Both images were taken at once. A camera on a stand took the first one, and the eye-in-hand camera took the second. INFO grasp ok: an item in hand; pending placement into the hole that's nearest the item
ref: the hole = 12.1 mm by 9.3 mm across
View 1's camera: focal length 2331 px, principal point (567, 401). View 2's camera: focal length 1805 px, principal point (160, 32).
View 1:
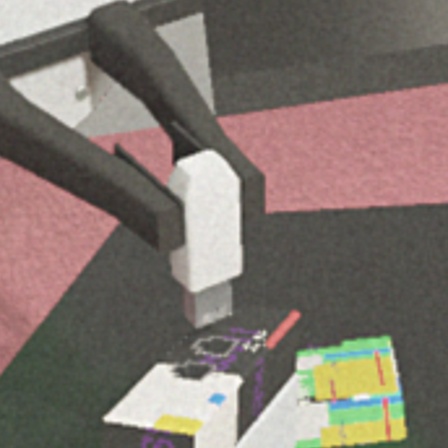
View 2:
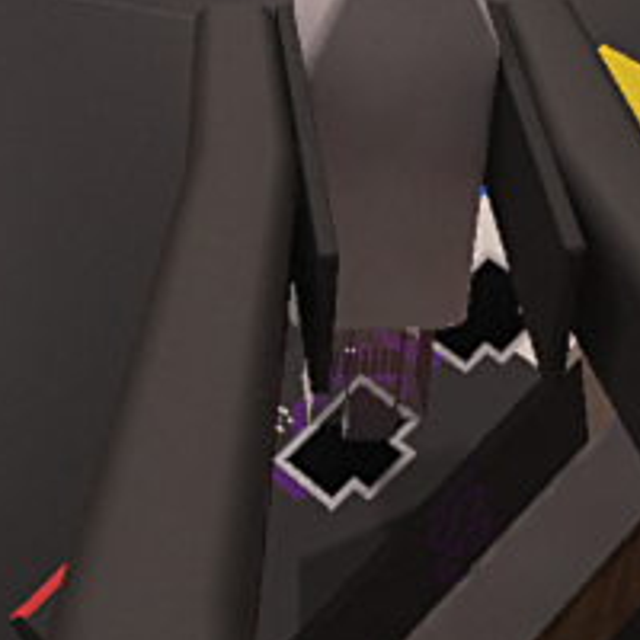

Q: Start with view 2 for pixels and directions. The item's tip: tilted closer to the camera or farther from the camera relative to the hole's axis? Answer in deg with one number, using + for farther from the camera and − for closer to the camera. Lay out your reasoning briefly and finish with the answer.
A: Tip at (363, 401)
30 mm back along its center line: (382, 168)
If it were straight, that would be at (316, 230)
The difference has a component of 52.3 px farther from the camera
At about 8.8 px/mm, that's 52.3 / 8.8 = 5.9 mm
Its rear end leans asin(5.9 / 30) = 11° that way, so its tip points closer to the camera
Answer: -11

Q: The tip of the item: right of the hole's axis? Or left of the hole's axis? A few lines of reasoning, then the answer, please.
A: Tip at (363, 401), hole at (347, 440)
Gap along the axis ≈ 9.5 mm
Pushed straight in, it lands at (375, 446)
Its miss has a component of 25.4 px right
Scale that way ≈ 9.45 px/mm
Offset = 25.4 / 9.45 = 2.7 mm
Answer: right

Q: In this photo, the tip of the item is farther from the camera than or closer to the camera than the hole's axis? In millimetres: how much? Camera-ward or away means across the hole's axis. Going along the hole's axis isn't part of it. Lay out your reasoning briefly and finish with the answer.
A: View 2: tip at (363, 401), hole at (347, 440)
View 1: tip at (208, 315), hole at (218, 346)
Let g be the gap along the axis, d the offset away from view 2's camera, and s the offset to the right in view 2
s ≈ 2.7 mm
In view 2 it looks 3.3 mm out along the axis: 0.5 g + 0.87 d - 0.01 s = 3.3
In view 1 it looks 8.6 mm out along the axis: 0.93 g - 0.28 d - 0.23 s = 8.6
Solving: g = 9.4 mm, d = -1.6 mm
Answer: 1.6 mm closer

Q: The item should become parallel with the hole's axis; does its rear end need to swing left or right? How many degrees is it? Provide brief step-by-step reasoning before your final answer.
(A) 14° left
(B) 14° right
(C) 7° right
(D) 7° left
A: Tip at (363, 401)
30 mm back along its center line: (382, 168)
If it were straight, that would be at (316, 230)
The difference has a component of 81.5 px right
At about 10.99 px/mm, that's 81.5 / 10.99 = 7.4 mm
Its rear end leans asin(7.4 / 30) = 14° that way, so its tip points left
Answer: A

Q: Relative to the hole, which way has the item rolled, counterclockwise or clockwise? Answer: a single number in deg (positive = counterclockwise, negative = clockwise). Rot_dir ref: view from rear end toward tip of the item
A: -39
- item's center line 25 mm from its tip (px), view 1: (205, 244)
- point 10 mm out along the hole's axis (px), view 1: (219, 313)
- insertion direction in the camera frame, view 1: [-0.09, 0.92, 0.37]
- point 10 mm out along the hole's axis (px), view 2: (333, 391)
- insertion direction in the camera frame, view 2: [0.22, 0.66, 0.72]
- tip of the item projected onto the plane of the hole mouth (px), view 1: (207, 346)

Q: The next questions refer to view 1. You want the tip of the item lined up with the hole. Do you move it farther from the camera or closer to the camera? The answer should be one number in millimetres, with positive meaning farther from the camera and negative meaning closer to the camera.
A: +0.5
